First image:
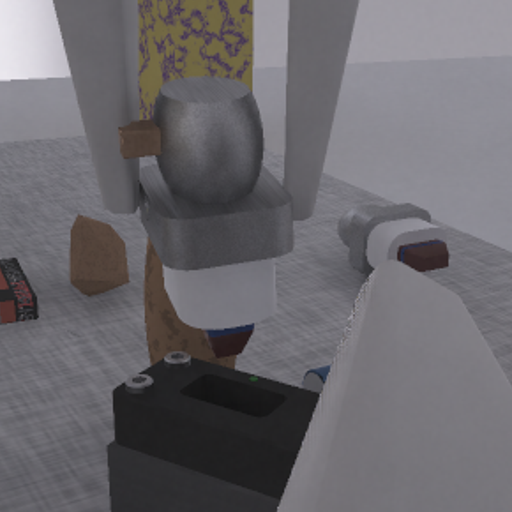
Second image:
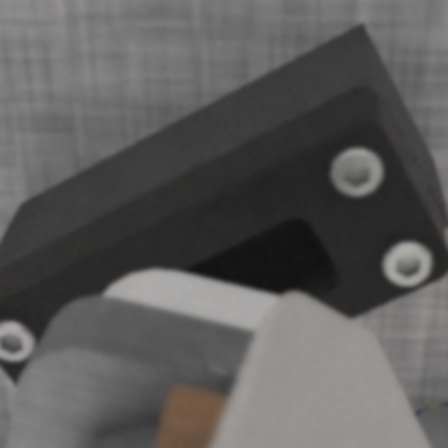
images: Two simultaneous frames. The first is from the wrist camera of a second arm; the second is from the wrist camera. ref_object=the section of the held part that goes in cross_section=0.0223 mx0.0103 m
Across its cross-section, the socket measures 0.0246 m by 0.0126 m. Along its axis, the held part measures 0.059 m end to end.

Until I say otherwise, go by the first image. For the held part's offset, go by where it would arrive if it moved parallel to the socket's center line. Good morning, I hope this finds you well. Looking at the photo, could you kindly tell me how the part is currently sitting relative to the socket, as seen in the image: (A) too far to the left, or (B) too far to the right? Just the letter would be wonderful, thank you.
A
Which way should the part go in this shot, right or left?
It should go right.
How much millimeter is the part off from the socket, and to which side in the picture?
3 mm to the left
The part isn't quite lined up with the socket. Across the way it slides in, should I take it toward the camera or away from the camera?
away
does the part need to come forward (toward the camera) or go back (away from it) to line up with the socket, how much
back, 2 mm
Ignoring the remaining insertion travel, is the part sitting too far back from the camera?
No.
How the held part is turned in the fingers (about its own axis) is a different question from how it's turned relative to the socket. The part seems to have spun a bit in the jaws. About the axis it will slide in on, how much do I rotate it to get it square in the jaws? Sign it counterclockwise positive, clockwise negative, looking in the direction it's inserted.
-19°
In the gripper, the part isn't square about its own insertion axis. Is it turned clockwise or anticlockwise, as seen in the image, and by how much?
anticlockwise, 19°
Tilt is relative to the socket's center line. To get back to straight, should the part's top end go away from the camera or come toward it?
Away
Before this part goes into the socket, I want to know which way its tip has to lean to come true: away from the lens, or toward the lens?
Toward the lens
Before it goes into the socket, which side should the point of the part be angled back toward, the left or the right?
It should be angled back toward the left.
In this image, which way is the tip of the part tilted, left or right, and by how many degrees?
Right, 3 degrees
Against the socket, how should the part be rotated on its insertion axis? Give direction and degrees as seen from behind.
Anticlockwise 42°
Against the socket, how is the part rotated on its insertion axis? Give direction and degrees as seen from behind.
Clockwise 42°
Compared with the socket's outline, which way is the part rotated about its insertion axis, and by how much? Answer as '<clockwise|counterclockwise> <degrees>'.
clockwise 42
